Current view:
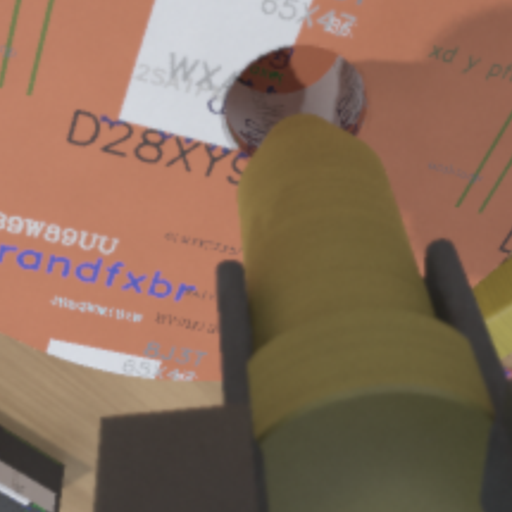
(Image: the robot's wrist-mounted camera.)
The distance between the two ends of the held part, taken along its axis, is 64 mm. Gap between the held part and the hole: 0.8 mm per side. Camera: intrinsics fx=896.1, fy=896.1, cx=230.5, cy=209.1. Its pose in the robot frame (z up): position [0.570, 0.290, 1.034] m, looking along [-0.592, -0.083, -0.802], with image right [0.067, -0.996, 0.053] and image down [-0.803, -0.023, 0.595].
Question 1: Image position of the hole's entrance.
(296, 112)
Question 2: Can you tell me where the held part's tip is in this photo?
(301, 143)
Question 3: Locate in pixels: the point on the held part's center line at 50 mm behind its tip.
(353, 381)
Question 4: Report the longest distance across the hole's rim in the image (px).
144 px
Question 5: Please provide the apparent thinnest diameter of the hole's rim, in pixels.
122 px
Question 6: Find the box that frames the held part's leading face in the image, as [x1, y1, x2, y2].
[266, 113, 337, 173]
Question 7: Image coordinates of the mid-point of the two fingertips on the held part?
(334, 288)
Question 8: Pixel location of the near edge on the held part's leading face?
(295, 114)
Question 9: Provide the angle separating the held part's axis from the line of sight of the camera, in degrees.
34°
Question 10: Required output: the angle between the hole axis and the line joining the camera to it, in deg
31°
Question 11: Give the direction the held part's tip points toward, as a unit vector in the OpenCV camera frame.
[-0.05, -0.60, 0.80]
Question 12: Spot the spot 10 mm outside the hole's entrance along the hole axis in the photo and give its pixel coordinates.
(304, 145)
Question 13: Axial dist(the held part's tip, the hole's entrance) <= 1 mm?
no
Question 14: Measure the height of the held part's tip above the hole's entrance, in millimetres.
9 mm
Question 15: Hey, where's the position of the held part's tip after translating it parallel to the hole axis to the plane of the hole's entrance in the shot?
(295, 116)
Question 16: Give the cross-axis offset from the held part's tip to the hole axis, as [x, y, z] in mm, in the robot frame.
[0.7, -0.2, 0.0]
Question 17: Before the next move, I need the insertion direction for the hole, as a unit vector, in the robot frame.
[0.00, 0.00, -1.00]
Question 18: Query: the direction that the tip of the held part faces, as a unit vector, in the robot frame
[0.01, 0.00, -1.00]
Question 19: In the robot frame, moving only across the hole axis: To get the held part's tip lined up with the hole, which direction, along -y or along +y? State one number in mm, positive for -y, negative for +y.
0
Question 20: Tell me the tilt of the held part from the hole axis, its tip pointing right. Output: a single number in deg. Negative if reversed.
0
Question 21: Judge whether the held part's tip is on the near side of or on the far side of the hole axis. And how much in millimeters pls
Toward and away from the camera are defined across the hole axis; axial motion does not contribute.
far side, 1 mm
